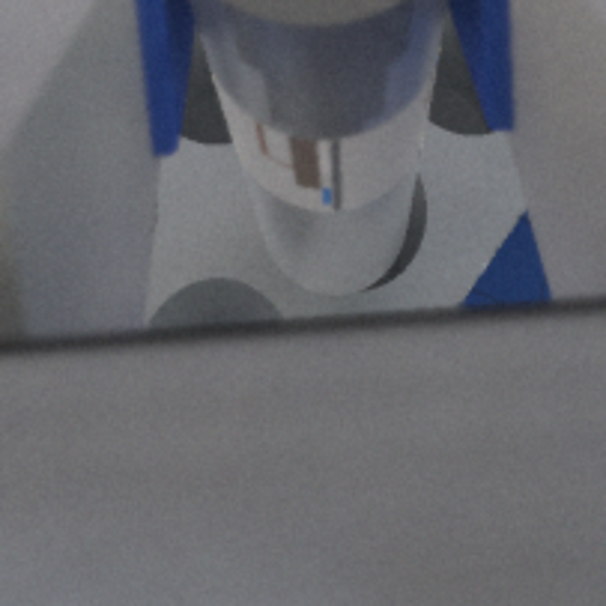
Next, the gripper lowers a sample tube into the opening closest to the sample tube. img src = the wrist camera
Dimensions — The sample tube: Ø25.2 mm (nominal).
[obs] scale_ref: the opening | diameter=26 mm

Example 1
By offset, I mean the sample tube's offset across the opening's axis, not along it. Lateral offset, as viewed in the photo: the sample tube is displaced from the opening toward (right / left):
Left
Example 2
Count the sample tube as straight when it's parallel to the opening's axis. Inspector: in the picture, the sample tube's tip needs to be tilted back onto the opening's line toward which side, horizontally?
Left
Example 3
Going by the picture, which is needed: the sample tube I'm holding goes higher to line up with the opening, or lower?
higher
